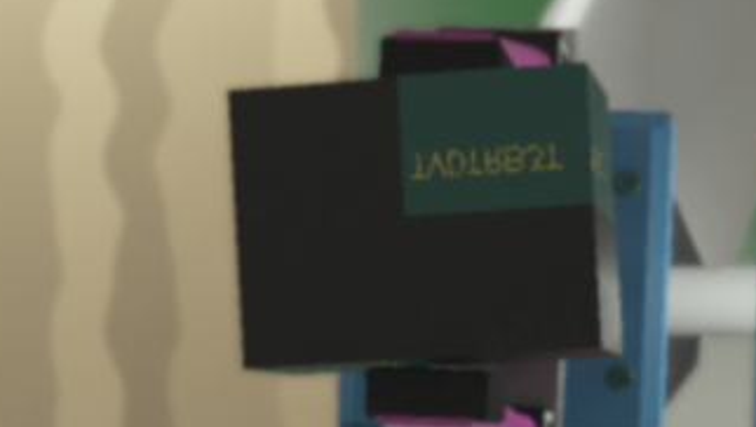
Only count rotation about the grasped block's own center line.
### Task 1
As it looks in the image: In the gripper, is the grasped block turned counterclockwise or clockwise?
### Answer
counterclockwise

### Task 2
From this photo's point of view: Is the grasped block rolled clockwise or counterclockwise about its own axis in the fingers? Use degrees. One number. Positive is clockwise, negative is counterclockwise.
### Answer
-6

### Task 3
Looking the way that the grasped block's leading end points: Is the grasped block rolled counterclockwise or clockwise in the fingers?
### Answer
clockwise

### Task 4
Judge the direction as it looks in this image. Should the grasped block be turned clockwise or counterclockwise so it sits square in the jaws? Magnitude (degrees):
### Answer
clockwise, 6 deg
